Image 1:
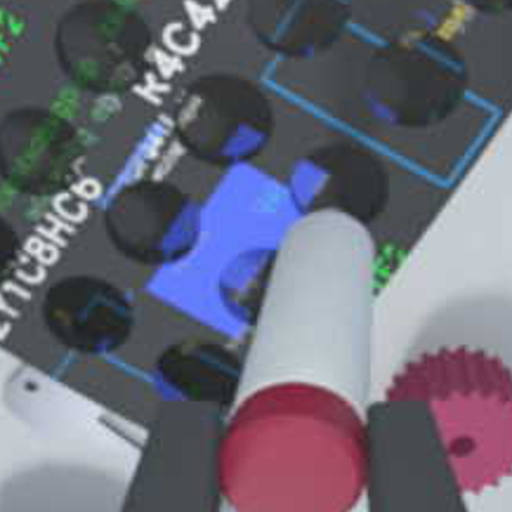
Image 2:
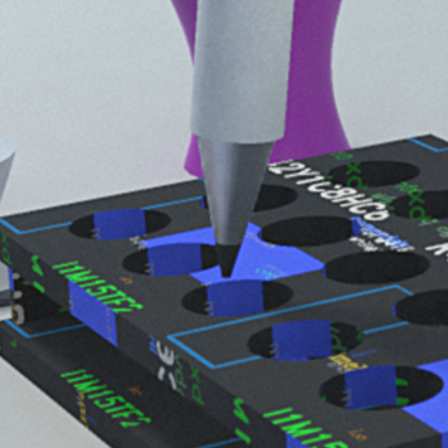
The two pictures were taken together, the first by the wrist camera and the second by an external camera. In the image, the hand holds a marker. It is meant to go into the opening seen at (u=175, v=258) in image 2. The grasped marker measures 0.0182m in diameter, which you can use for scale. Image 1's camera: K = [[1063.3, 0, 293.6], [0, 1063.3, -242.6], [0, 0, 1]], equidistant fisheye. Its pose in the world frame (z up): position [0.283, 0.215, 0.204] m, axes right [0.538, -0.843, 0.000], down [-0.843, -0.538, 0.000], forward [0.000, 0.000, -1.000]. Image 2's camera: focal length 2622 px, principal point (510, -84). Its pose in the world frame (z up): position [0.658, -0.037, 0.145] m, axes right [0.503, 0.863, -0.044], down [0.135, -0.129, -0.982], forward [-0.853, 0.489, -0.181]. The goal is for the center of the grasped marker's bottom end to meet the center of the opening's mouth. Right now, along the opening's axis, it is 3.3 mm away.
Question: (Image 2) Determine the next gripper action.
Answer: Swing the marker's back end 8° left, pivoting on its leading end. Shift the marker 9.6 mm left and 24.8 mm farther from the camera. Then guide it straight in.
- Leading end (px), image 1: (333, 208)
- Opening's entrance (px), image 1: (267, 288)
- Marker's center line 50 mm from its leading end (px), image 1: (320, 295)
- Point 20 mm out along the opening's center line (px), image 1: (264, 332)
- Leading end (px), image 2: (226, 277)
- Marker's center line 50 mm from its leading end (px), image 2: (244, 25)
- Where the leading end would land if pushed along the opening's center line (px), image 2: (227, 293)
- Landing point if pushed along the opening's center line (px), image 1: (333, 202)
